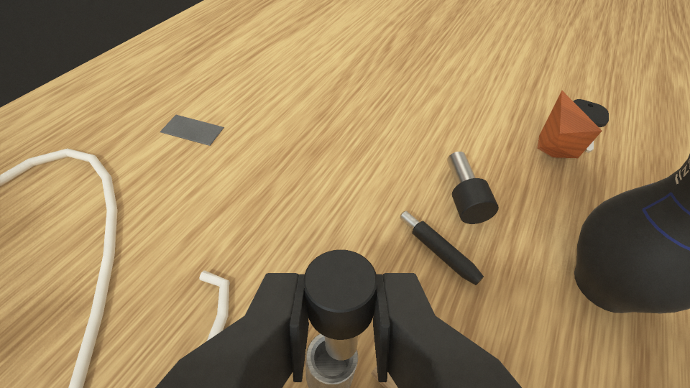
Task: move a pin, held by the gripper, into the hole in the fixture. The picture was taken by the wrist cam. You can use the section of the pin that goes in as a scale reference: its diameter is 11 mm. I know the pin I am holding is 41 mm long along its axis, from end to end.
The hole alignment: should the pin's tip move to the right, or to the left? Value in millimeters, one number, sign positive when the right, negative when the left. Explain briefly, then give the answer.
Leading end at (341, 344), hole at (332, 355)
Gap along the axis ≈ 8.1 mm
Pushed straight in, it lands at (339, 352)
Its miss has a component of 7.0 px to the right
Scale that way ≈ 2.8 px/mm
Offset = 7.0 / 2.8 = 2.5 mm
Answer: -2.5
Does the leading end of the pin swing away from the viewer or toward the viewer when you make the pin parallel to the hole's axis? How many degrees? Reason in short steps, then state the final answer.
Leading end at (341, 344)
30 mm back along its center line: (340, 298)
If it were straight, that would be at (348, 307)
The difference has a component of 8.3 px away from the viewer
At about 3.28 px/mm, that's 8.3 / 3.28 = 2.5 mm
Its tail end leans asin(2.5 / 30) = 5° that way, so its leading end points toward the viewer
Answer: 5° away
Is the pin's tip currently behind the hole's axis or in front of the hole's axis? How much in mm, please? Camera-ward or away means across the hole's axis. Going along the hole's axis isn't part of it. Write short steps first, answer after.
Leading end at (341, 344), hole at (332, 355)
Gap along the axis ≈ 8.1 mm
Pushed straight in, it lands at (339, 352)
Its miss has a component of 5.1 px away from the viewer
Scale that way ≈ 2.87 px/mm
Offset = 5.1 / 2.87 = 1.8 mm
Answer: 1.8 mm behind
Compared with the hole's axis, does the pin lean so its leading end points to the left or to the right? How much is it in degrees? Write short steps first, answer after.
Leading end at (341, 344)
30 mm back along its center line: (340, 298)
If it were straight, that would be at (348, 307)
The difference has a component of 9.0 px to the left
At about 3.49 px/mm, that's 9.0 / 3.49 = 2.6 mm
Its tail end leans asin(2.6 / 30) = 5° that way, so its leading end points to the right
Answer: 5° right
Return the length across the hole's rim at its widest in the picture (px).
37
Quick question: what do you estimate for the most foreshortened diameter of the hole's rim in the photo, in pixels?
36
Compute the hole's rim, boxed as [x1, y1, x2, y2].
[314, 337, 350, 374]
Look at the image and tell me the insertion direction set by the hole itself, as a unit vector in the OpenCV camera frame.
[-0.07, 0.64, 0.77]
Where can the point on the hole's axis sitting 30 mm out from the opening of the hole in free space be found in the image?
(336, 323)
